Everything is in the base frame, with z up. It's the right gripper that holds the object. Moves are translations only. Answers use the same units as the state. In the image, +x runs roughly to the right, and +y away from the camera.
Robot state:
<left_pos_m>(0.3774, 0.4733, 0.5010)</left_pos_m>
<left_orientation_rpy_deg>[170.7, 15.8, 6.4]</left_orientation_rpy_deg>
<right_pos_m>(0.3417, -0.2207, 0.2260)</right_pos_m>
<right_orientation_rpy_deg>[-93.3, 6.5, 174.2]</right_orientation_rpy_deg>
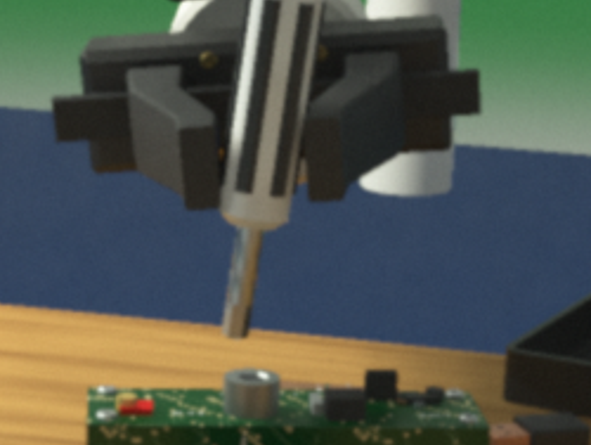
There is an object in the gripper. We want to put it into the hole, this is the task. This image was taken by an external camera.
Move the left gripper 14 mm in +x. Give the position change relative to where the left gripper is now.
(0.0140, 0.0000, 0.0000)
